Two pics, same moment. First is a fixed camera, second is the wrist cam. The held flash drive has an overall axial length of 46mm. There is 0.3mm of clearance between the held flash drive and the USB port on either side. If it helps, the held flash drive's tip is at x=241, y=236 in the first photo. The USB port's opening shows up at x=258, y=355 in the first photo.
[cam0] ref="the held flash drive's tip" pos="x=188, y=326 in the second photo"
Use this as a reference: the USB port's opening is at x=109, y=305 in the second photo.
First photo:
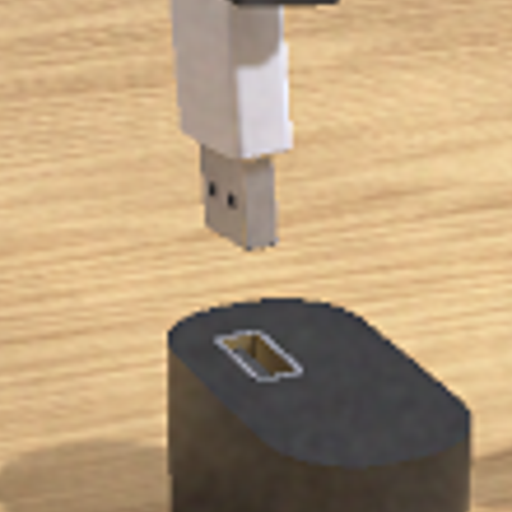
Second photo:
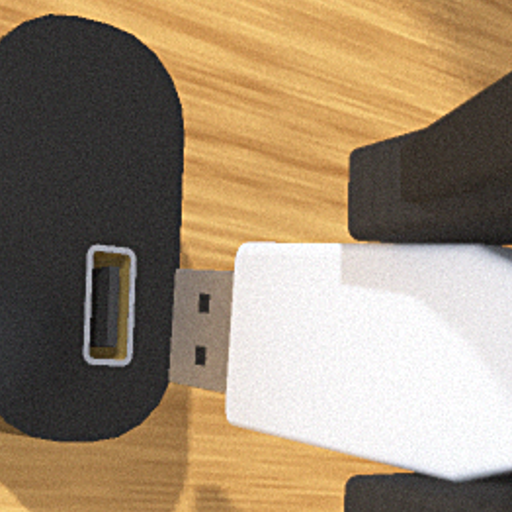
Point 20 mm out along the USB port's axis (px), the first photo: x=259, y=206
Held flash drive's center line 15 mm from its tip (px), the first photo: x=233, y=117
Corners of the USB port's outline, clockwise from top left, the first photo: x=219, y=339, x=256, y=332, x=298, y=371, x=261, y=378
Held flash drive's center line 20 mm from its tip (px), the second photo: x=314, y=342
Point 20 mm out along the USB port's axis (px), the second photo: x=204, y=298
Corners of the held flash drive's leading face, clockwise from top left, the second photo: x=174, y=268, x=208, y=270, x=201, y=382, x=167, y=382
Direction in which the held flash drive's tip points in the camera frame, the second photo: [-0.56, -0.09, 0.82]
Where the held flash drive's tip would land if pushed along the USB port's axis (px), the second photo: x=117, y=328
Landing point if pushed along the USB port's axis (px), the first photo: x=241, y=348

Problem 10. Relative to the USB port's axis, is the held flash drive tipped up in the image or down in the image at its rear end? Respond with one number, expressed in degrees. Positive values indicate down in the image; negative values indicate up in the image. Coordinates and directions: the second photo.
5

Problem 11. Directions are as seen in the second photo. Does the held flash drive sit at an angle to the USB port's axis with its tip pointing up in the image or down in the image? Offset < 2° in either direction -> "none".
Up

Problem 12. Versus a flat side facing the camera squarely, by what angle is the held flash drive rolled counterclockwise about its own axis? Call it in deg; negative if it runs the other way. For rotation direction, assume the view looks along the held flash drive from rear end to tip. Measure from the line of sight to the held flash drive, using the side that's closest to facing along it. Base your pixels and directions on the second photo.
4

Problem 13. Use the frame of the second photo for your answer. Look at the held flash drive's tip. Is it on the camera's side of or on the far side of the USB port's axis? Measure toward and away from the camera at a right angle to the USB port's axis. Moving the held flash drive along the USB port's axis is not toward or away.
Far side

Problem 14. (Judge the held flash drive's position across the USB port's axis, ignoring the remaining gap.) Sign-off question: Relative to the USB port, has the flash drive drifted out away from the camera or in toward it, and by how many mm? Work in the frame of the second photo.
Out away from the camera, 1 mm

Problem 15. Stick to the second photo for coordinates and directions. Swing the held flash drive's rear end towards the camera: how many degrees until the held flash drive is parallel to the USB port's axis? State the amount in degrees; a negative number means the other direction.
1

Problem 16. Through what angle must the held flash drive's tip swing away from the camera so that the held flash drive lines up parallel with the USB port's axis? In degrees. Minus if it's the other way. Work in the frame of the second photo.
1
